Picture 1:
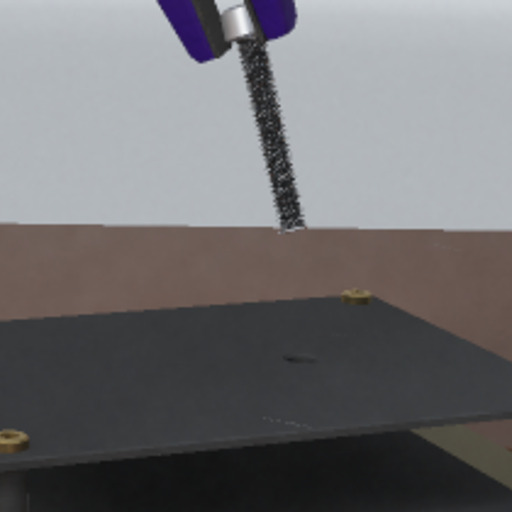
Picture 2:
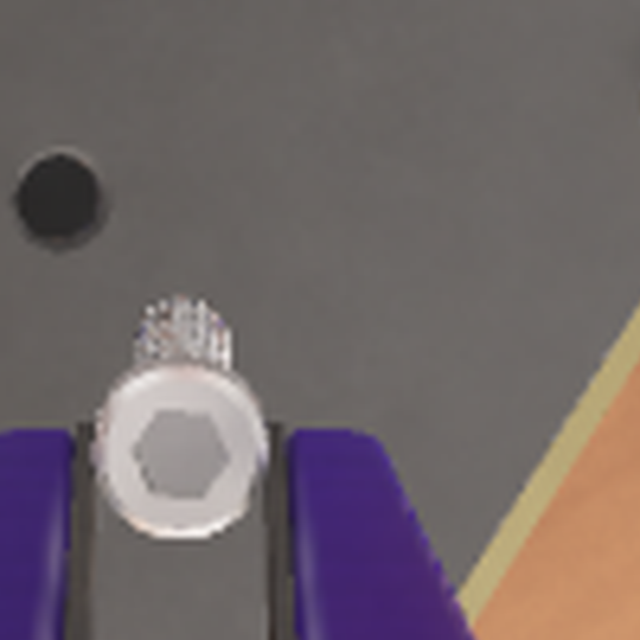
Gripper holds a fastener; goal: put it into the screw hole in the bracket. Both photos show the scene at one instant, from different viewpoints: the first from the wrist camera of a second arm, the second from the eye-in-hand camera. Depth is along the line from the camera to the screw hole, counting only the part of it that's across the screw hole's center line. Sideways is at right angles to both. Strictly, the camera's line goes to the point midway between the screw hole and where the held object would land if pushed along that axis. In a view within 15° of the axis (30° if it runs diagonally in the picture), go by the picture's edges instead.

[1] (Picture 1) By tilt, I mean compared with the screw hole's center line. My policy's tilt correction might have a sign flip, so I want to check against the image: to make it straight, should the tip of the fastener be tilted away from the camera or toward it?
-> The tip should be tilted away from the camera.
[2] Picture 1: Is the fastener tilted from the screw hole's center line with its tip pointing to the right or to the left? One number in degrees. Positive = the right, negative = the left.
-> 16
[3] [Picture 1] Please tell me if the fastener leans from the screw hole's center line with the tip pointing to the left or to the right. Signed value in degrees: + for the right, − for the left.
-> 16
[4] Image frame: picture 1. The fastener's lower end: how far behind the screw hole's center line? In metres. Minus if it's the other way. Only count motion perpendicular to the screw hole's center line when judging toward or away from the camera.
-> -0.005
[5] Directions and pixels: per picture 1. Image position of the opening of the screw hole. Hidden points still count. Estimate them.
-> (301, 358)
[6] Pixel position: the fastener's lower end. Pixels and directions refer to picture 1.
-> (293, 231)
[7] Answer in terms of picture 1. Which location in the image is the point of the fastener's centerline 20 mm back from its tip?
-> (265, 103)
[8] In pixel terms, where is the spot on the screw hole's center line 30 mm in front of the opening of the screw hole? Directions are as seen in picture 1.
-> (311, 173)
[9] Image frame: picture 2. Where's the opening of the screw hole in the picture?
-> (62, 199)
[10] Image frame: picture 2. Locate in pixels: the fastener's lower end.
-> (182, 341)
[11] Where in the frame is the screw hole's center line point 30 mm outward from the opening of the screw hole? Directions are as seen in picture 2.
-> (230, 269)
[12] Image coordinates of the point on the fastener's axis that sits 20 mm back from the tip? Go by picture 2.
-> (181, 400)
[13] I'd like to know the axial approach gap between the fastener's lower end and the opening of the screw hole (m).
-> 0.022
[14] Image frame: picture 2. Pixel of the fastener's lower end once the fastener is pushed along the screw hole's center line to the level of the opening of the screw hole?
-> (65, 284)
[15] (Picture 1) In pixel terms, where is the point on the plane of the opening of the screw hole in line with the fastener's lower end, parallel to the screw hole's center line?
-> (287, 364)
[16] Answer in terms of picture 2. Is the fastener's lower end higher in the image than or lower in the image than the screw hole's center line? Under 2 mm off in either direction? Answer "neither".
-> lower
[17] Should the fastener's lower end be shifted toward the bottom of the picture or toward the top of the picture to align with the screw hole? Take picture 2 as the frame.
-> up
